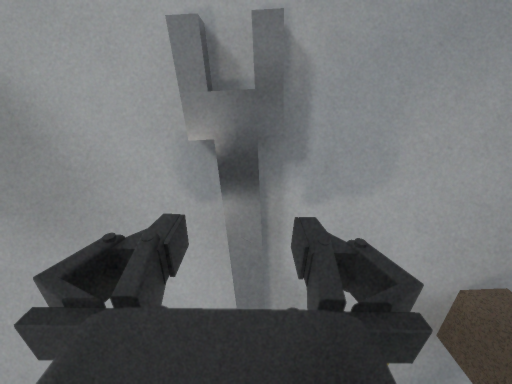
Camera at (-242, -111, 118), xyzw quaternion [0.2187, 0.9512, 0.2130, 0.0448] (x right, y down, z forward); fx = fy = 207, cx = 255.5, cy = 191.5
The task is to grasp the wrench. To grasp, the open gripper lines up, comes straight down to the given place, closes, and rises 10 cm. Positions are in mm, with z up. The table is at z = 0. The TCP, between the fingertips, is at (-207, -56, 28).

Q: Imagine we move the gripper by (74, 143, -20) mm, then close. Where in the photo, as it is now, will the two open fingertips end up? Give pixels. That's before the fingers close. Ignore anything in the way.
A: (212, 359) and (271, 359)

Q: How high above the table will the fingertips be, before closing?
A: 8 mm

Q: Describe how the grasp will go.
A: It swings in the fingers, since they grip too far from its center of mass.

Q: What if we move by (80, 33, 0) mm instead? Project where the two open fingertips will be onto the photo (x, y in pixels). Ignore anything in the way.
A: (113, 312) and (198, 313)
